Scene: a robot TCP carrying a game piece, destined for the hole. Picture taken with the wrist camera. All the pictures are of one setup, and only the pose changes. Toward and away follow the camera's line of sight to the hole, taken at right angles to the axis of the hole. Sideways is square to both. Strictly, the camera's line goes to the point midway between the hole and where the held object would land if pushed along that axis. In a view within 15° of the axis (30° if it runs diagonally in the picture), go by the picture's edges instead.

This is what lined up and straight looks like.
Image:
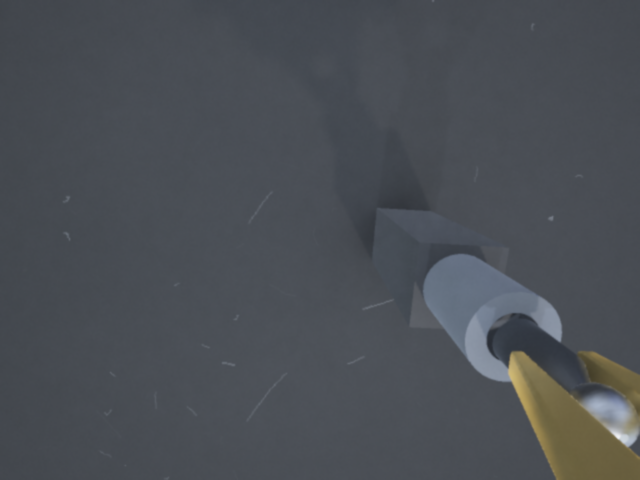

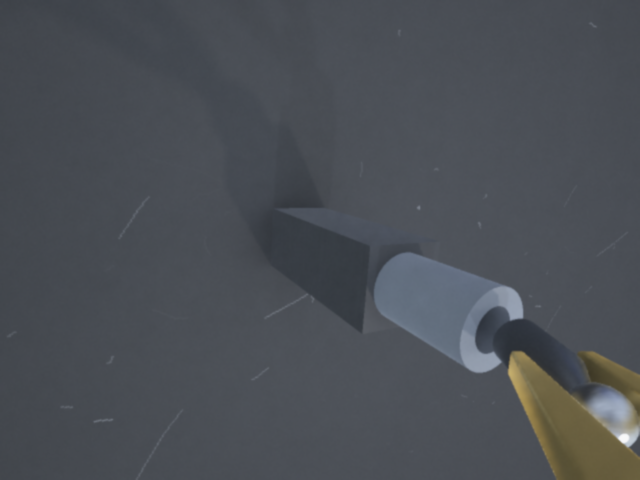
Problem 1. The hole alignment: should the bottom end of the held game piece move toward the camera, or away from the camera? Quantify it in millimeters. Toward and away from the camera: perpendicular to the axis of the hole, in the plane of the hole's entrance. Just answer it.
Away, 2 mm
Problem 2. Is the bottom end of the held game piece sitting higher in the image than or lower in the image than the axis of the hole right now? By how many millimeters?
0 mm

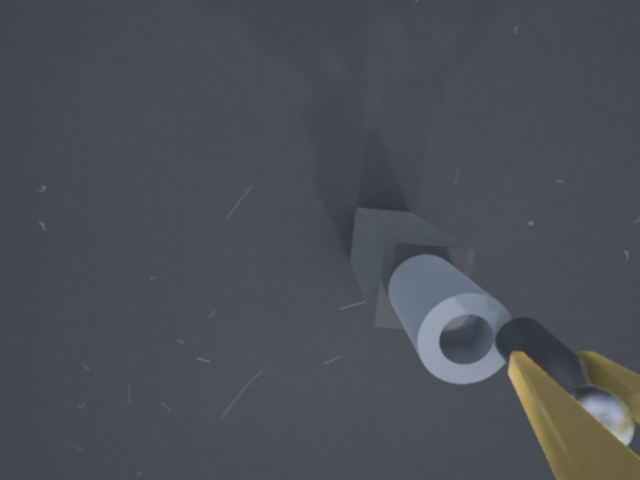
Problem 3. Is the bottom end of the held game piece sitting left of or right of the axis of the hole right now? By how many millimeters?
Right, 10 mm

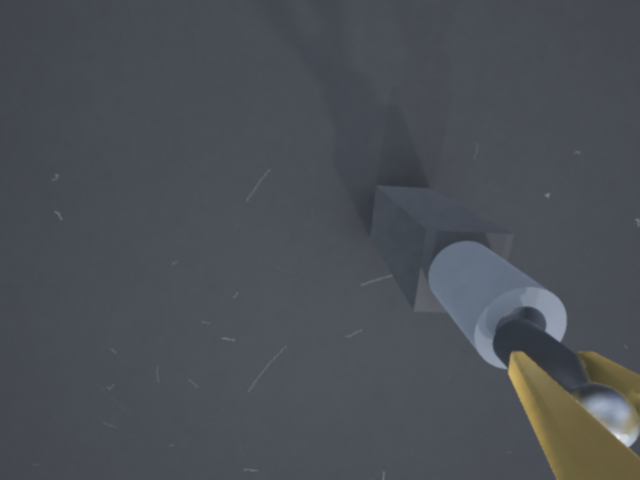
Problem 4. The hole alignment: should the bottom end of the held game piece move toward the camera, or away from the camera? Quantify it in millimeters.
Away, 3 mm
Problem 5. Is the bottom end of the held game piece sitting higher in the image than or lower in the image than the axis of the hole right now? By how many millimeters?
Lower, 3 mm
